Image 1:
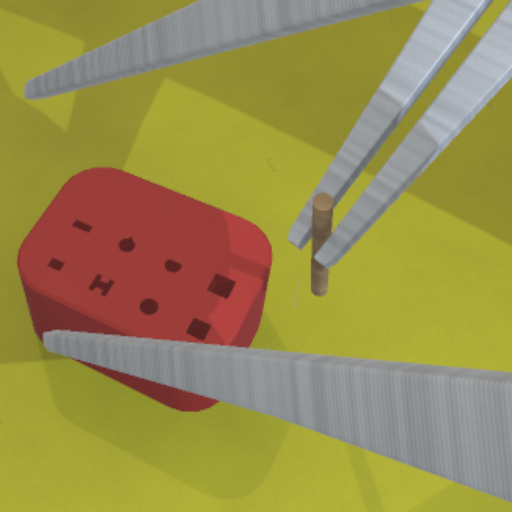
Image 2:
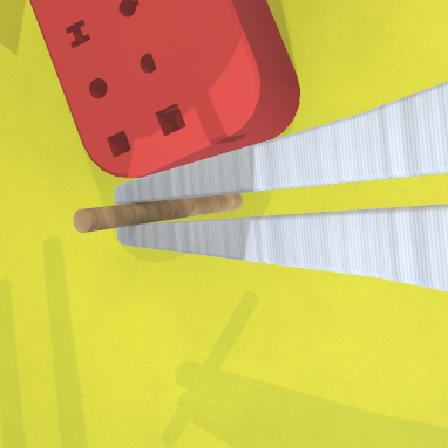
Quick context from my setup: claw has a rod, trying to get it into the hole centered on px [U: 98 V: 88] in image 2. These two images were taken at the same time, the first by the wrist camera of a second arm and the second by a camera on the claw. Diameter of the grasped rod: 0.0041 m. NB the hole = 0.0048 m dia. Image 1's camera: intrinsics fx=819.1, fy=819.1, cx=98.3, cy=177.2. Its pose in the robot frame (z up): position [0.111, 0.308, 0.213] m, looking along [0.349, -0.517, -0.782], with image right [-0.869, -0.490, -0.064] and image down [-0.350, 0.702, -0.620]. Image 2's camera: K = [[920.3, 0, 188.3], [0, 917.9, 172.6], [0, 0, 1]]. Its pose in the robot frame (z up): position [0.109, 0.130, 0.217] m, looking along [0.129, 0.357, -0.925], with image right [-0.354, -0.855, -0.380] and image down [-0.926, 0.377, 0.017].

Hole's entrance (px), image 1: (148, 306)
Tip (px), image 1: (319, 288)
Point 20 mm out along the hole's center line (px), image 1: (147, 264)
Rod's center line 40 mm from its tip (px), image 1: (322, 220)
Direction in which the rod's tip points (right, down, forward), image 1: [0.21, 0.47, 0.85]
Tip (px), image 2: (234, 200)
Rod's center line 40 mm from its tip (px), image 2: (114, 216)
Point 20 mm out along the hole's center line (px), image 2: (53, 81)
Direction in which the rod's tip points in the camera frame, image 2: [0.57, -0.05, 0.82]
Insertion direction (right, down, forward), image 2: [0.38, -0.02, 0.93]
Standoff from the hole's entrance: 4 mm
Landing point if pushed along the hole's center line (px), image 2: (239, 199)
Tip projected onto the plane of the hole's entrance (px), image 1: (317, 296)
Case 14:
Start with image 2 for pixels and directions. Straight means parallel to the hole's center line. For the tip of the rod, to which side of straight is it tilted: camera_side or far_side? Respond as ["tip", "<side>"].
["tip", "camera_side"]
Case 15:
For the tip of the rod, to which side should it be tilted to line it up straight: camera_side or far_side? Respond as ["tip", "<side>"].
["tip", "far_side"]
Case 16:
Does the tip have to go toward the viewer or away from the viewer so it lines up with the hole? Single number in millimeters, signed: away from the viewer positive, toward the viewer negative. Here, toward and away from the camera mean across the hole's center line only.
+36
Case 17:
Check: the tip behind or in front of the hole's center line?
In front
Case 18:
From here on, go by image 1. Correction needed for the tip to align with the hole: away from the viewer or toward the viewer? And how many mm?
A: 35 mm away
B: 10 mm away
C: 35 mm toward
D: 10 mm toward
D
